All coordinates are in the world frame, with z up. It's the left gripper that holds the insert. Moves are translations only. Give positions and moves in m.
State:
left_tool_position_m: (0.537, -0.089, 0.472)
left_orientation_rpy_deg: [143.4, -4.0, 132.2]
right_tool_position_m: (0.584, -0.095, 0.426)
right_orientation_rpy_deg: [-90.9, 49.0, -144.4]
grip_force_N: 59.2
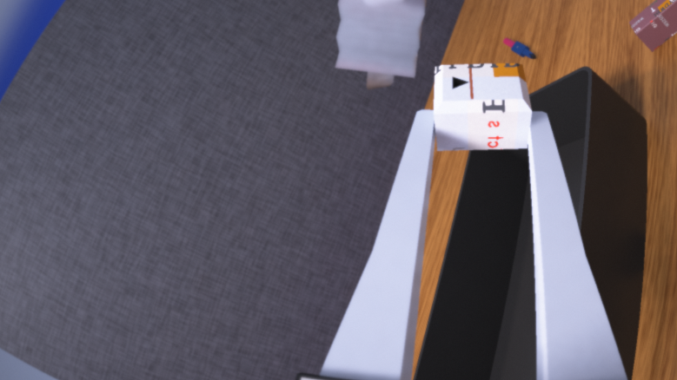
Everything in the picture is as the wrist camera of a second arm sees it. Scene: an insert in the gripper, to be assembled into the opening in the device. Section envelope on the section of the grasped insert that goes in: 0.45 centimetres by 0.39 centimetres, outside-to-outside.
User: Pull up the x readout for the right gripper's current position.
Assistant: 0.584
